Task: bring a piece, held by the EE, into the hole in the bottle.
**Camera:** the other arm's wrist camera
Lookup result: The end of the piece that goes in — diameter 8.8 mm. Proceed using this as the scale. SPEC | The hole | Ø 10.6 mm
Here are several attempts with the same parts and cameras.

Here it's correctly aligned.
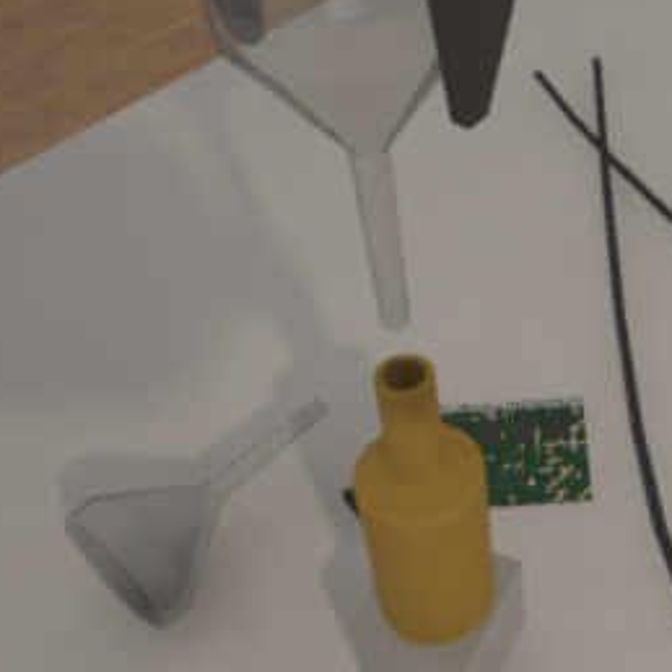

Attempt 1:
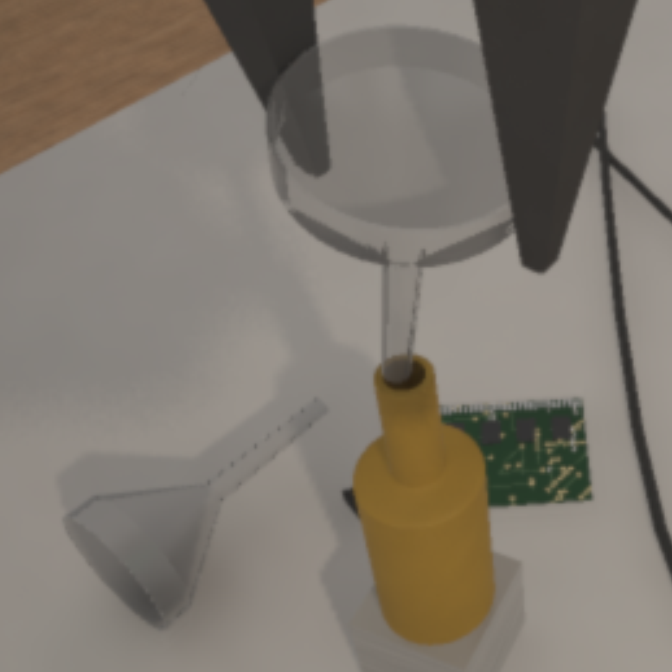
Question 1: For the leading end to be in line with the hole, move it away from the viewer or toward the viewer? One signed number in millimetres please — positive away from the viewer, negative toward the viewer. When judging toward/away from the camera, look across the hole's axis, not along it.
-1.0

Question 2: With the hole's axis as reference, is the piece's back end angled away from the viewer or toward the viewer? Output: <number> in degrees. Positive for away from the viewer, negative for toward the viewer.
-14.5

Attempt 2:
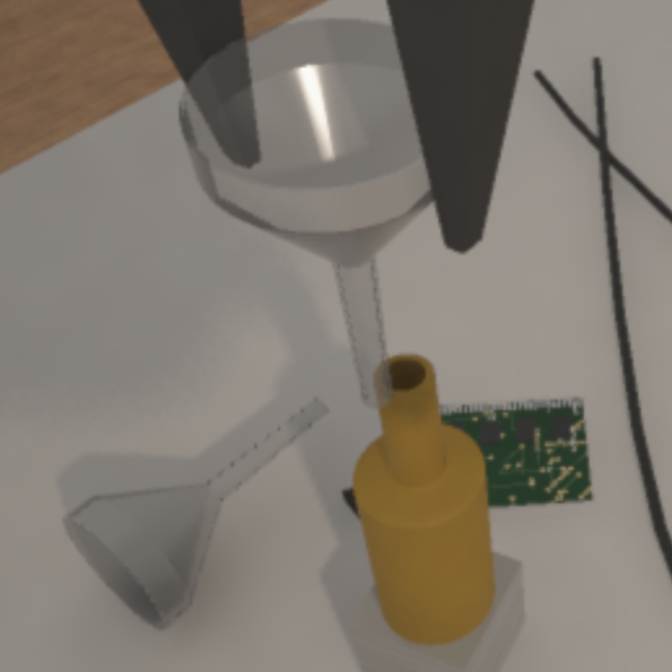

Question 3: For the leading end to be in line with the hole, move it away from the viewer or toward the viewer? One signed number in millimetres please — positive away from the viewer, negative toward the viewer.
6.6

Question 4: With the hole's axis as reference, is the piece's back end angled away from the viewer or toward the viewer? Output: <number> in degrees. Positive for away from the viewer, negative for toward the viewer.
-5.4

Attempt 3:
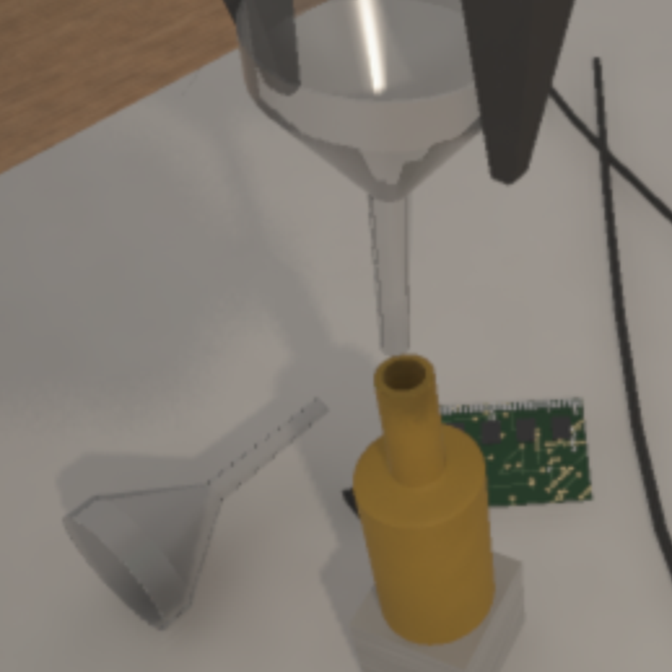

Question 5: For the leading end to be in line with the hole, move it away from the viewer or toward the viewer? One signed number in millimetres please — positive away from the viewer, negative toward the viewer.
0.8

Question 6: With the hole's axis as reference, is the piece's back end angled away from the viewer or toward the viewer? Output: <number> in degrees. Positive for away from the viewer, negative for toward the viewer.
-4.7

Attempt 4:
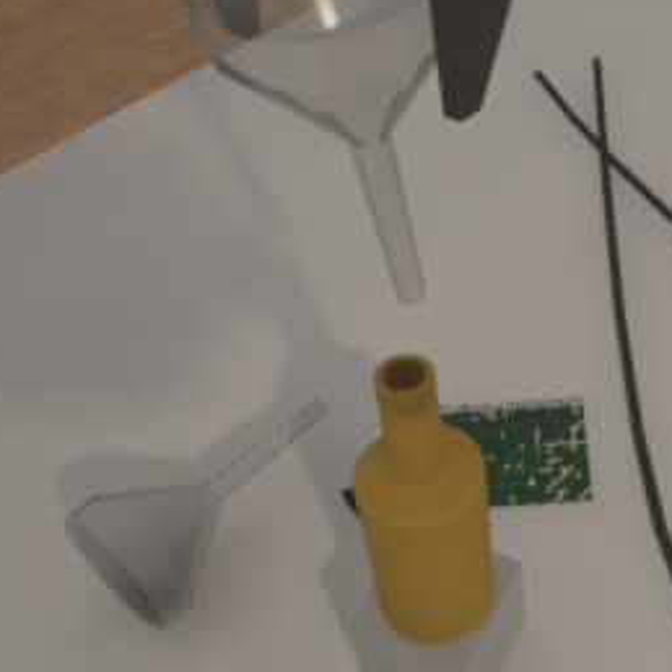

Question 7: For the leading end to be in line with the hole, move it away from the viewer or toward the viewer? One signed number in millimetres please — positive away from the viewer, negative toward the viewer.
-7.2

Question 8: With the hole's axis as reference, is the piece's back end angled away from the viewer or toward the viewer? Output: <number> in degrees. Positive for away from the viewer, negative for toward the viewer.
-4.7

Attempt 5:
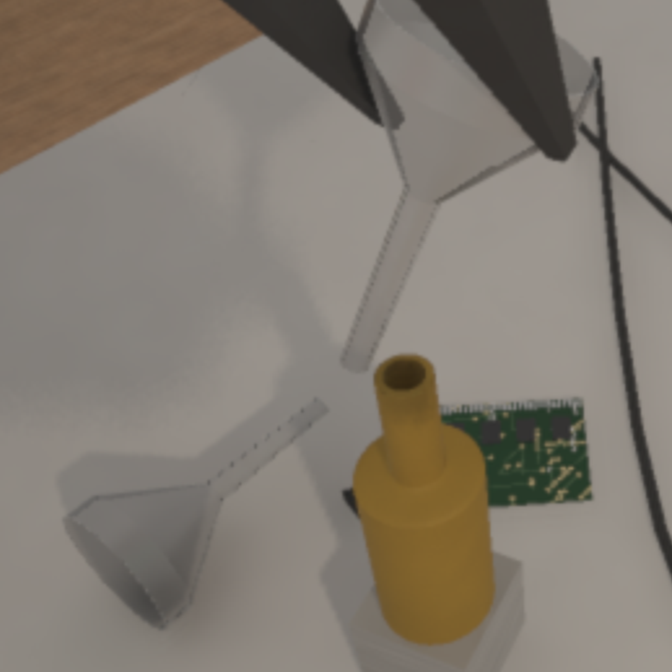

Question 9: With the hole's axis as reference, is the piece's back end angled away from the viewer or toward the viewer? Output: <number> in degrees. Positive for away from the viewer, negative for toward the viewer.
5.1

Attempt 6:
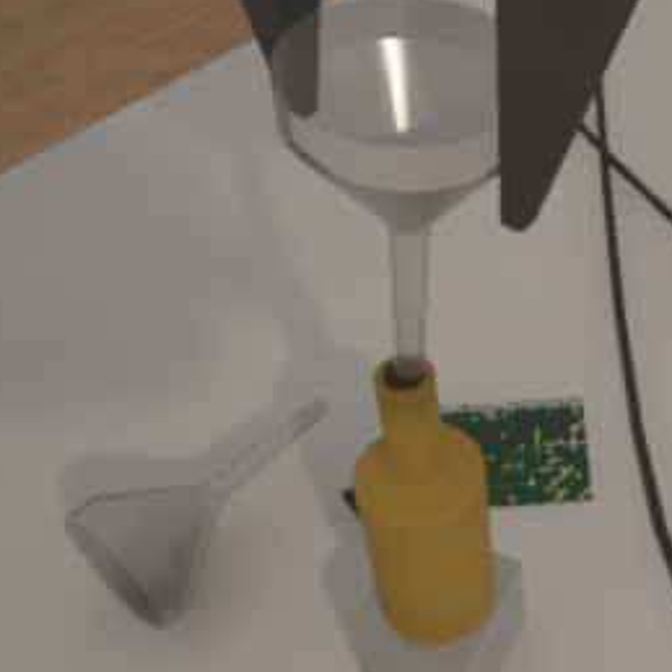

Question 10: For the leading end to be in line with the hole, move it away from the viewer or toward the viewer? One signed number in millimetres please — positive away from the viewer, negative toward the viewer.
-0.6

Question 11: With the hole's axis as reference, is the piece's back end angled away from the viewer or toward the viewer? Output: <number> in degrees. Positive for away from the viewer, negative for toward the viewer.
-4.9
